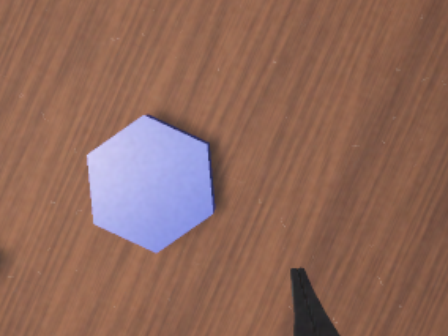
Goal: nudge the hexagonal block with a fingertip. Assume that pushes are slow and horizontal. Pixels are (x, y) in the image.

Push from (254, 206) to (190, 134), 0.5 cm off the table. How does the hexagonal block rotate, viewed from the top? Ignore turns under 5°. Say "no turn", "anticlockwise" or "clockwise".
anticlockwise
